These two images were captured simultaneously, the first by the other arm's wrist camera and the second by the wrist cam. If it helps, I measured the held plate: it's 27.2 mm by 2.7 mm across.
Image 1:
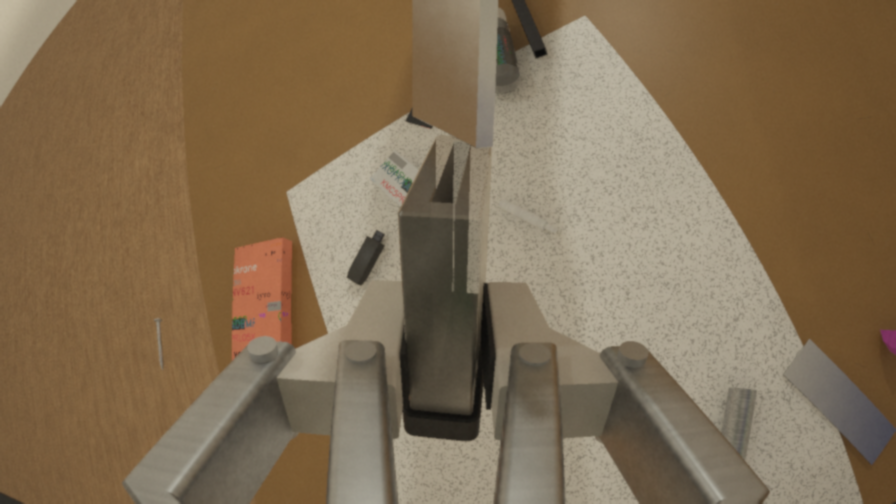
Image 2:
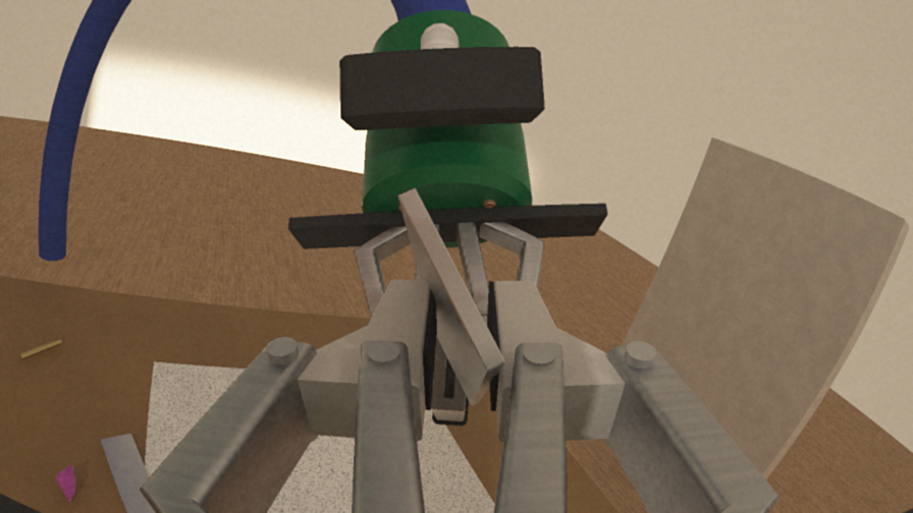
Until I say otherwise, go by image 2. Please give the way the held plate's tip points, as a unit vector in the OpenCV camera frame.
[0.01, 0.35, 0.94]

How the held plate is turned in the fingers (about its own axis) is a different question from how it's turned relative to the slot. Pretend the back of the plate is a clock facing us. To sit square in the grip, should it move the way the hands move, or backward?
It should move the way the hands move, 27°.

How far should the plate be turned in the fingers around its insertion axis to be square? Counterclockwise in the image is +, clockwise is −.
-27°

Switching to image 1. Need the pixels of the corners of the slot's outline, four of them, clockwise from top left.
[454, 140], [470, 141], [454, 202], [431, 201]

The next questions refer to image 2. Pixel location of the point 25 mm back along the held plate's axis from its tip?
[455, 353]

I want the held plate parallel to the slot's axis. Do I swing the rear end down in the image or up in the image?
up

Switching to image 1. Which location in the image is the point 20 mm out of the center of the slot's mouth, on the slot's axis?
[455, 42]

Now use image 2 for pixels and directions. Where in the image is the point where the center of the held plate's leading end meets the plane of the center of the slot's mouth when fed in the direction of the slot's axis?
[456, 368]

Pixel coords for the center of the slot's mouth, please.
[451, 356]

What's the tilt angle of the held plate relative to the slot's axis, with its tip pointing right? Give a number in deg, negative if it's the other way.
0

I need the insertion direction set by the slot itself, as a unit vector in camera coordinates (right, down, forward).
[0.00, 0.42, 0.91]

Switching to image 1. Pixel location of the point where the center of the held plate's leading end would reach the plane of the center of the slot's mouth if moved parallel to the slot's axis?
[446, 157]

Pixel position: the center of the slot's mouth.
[454, 166]

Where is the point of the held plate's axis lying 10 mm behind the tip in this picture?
[447, 69]

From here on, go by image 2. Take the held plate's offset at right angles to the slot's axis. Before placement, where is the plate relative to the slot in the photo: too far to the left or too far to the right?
It's too far to the right.

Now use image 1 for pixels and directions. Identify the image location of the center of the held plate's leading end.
[446, 129]

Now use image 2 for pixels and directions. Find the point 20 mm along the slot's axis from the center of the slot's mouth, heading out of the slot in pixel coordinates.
[450, 341]

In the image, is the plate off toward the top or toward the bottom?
Bottom

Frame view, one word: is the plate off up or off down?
down

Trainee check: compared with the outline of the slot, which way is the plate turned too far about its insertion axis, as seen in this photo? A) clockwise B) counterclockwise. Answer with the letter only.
B

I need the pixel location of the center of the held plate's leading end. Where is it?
[456, 365]

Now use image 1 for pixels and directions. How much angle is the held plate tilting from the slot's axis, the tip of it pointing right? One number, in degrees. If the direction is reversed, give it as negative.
-1

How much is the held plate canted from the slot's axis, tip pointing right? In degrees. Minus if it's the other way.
-1
